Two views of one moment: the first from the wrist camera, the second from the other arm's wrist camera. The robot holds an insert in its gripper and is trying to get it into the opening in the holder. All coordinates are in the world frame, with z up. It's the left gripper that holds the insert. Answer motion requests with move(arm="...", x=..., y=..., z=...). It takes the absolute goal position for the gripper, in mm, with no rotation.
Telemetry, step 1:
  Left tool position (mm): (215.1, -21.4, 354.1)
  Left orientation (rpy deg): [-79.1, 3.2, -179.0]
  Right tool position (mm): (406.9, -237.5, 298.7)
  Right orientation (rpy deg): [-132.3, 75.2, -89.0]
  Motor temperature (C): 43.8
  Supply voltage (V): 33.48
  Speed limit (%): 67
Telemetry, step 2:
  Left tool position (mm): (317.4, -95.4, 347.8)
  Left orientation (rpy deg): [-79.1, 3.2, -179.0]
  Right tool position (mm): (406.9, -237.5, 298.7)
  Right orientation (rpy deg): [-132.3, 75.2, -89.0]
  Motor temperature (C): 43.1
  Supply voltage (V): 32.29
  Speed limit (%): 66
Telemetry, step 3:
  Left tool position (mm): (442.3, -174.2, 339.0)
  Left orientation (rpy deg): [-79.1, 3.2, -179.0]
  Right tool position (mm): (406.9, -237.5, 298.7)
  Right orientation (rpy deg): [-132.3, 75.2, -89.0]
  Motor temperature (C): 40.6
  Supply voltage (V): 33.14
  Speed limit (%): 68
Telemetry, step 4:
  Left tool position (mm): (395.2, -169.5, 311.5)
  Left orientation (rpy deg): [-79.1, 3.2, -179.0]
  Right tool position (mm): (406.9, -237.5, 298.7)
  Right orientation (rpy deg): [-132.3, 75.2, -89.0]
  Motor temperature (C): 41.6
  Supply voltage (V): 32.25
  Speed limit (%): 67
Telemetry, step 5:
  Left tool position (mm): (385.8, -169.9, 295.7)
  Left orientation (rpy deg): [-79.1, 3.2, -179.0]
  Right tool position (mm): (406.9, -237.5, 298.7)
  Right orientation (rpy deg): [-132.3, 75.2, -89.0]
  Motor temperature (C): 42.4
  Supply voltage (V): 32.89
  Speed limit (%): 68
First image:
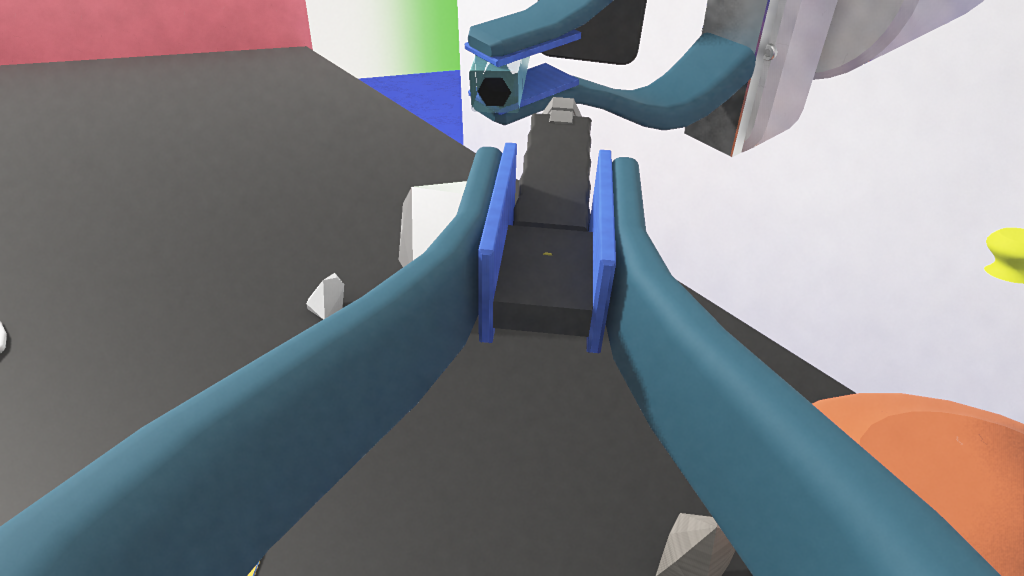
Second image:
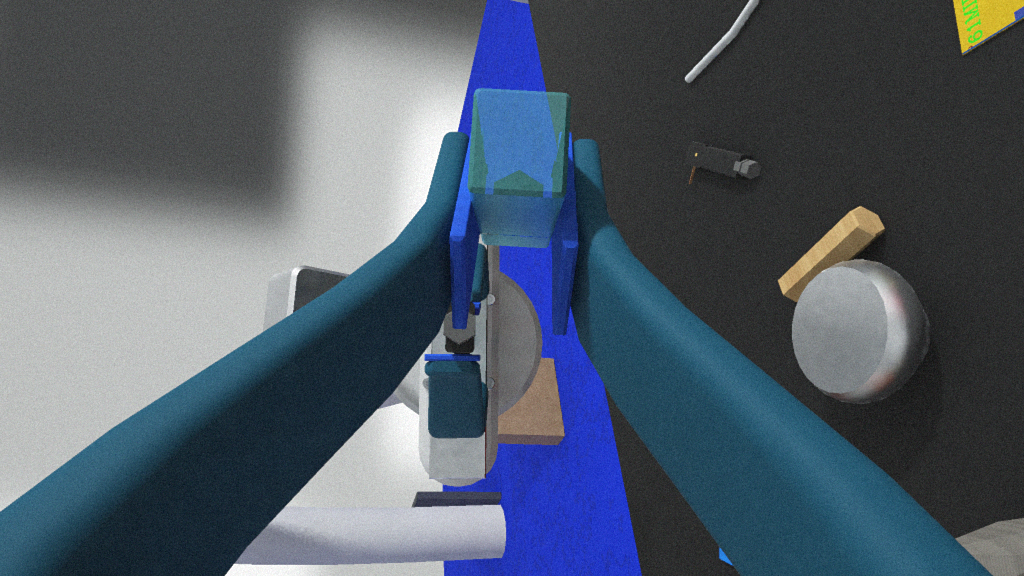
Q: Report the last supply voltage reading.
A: 32.89 V
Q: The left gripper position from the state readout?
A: (385.8, -169.9, 295.7)
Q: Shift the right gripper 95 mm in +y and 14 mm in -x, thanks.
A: move(arm="right", x=392.9, y=-142.5, z=298.7)
